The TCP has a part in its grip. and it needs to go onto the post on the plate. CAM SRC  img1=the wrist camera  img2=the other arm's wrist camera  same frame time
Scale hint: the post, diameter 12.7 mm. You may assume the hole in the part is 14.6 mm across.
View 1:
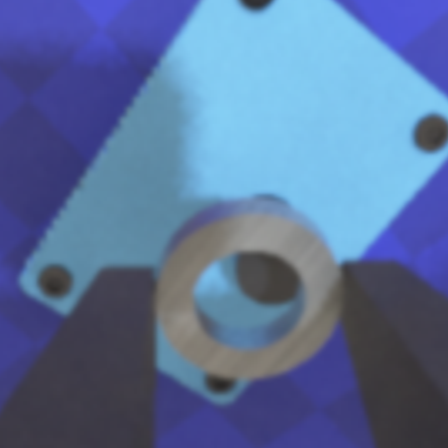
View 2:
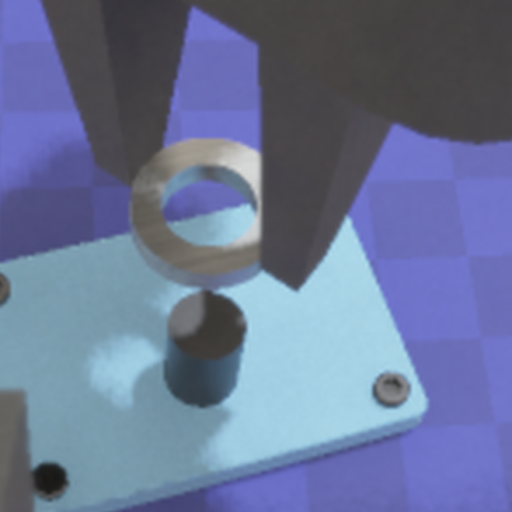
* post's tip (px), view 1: [274, 270]
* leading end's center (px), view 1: [246, 281]
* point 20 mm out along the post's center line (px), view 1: [291, 332]
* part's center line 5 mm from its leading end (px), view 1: [249, 299]
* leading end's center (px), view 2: [207, 222]
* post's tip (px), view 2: [207, 324]
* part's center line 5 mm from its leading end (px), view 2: [209, 206]
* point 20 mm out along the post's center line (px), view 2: [215, 263]
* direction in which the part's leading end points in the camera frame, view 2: [-0.06, 0.59, 0.81]
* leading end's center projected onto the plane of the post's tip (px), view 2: [201, 277]
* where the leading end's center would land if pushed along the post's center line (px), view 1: [237, 232]

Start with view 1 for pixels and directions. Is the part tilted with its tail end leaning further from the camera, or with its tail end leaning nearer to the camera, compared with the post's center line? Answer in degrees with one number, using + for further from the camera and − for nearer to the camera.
2

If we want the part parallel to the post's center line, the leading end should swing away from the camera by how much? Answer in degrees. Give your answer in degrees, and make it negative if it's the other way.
2

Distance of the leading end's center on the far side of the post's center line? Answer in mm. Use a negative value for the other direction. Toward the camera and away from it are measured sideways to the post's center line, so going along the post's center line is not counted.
-7.8

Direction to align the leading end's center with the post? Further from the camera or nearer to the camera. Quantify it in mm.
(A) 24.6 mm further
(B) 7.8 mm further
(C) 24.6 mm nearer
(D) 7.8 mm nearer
B

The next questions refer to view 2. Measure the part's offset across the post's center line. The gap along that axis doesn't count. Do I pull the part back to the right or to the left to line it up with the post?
right

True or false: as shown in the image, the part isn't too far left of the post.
False

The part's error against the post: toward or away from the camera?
Away

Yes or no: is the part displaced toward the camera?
No
